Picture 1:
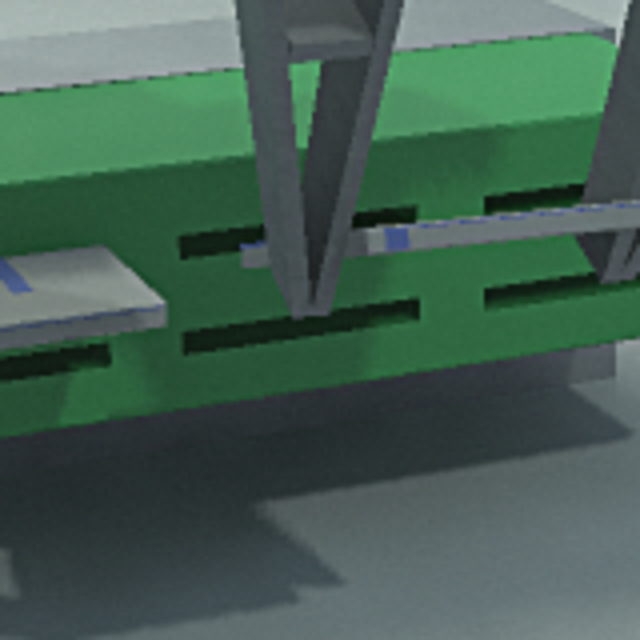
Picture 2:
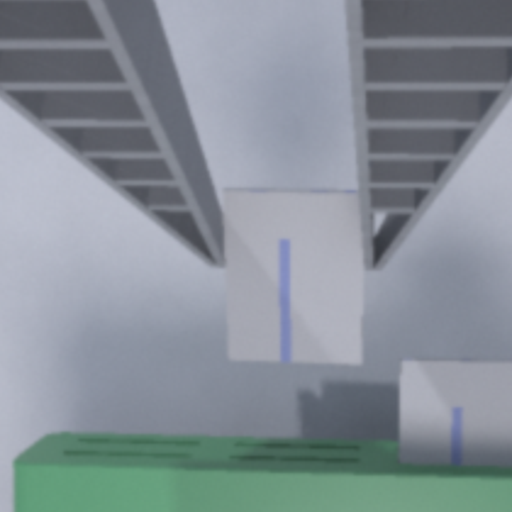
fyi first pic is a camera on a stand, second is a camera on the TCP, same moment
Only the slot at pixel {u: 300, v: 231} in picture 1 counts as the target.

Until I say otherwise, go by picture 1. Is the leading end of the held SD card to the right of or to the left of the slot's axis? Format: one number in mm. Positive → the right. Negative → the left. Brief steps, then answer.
Leading end at [369, 243], slot at [300, 231]
Gap along the axis ≈ 19.1 mm
Pushed straight in, it lands at [295, 193]
Its miss has a component of 4.2 px to the left
Scale that way ≈ 9.9 px/mm
Offset = 4.2 / 9.9 = 0.4 mm
Answer: -0.4
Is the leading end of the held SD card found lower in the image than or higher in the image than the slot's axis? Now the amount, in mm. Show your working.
Leading end at [369, 243], slot at [300, 231]
Gap along the axis ≈ 19.1 mm
Pushed straight in, it lands at [295, 193]
Its miss has a component of 39.2 px toward the top of the picture
Scale that way ≈ 10.13 px/mm
Offset = 39.2 / 10.13 = 3.9 mm
Answer: 3.9 mm higher
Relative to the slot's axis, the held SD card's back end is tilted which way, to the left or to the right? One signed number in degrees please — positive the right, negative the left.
0
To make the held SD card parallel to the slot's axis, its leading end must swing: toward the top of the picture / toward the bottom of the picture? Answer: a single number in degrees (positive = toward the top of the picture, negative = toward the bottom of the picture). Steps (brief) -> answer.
Leading end at [369, 243]
30 mm back along its center line: [502, 228]
If it were straight, that would be at [511, 340]
The difference has a component of 108.2 px toward the top of the picture
At about 12.3 px/mm, that's 108.2 / 12.3 = 8.8 mm
Its back end leans asin(8.8 / 30) = 17° that way, so its leading end points toward the bottom of the picture
Answer: 17
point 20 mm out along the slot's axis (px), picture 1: [378, 287]
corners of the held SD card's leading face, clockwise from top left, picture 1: [240, 245], [492, 219], [494, 242], [242, 269]
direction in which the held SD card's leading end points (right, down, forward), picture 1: [-0.36, 0.12, 0.93]
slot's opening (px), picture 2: [294, 458]
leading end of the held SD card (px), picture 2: [295, 360]
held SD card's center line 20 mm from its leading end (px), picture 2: [294, 256]
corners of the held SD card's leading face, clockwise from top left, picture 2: [230, 355], [362, 360], [361, 365], [228, 360]
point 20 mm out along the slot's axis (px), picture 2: [295, 351]
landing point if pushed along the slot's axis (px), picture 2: [294, 464]
